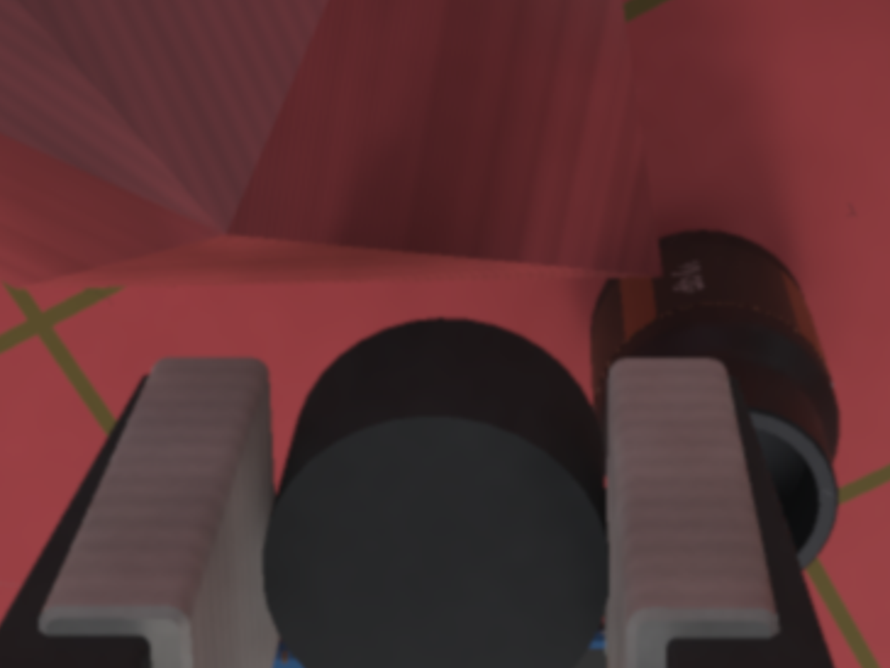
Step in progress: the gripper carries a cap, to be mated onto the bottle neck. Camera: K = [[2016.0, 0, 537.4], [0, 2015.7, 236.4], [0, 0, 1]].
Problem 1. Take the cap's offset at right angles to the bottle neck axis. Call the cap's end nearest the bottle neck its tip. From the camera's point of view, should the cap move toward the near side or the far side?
Toward the far side.

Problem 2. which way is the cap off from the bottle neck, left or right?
left

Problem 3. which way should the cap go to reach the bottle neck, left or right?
right
